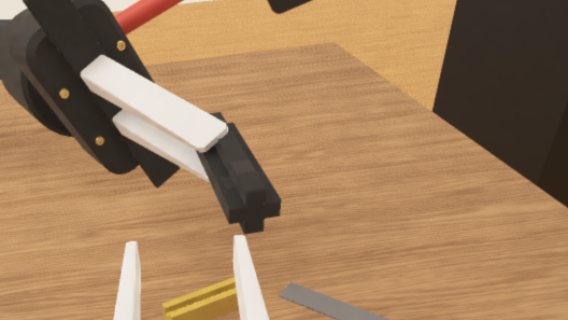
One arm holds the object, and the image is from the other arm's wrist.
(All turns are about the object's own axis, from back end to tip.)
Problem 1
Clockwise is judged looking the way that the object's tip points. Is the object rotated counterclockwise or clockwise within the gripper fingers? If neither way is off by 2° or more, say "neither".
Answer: counterclockwise
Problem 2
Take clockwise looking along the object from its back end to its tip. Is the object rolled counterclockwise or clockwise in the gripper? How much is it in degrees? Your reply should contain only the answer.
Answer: counterclockwise, 25°
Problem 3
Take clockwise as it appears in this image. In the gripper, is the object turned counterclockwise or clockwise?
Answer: clockwise
